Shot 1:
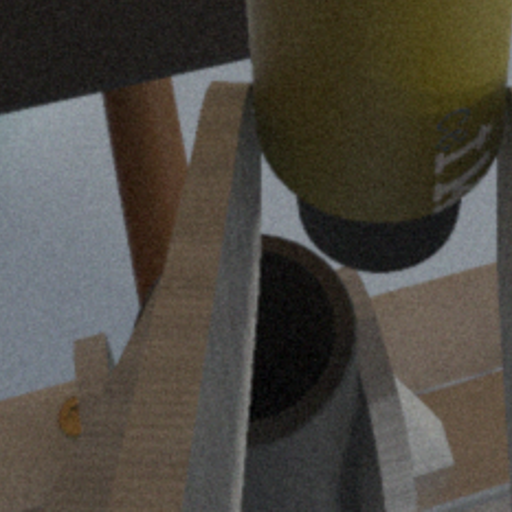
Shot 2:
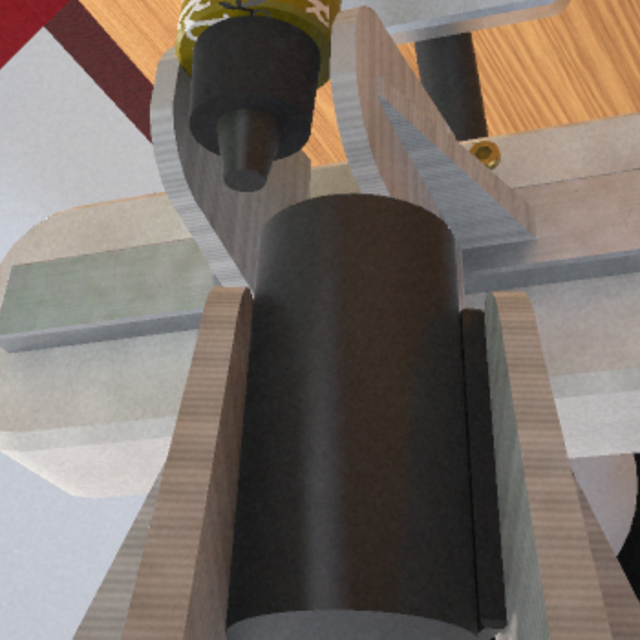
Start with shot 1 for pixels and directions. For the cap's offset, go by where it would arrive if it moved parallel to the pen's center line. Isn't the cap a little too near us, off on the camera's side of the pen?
Yes
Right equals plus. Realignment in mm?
11.9 mm
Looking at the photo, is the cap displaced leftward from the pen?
Yes
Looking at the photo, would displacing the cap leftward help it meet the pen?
No
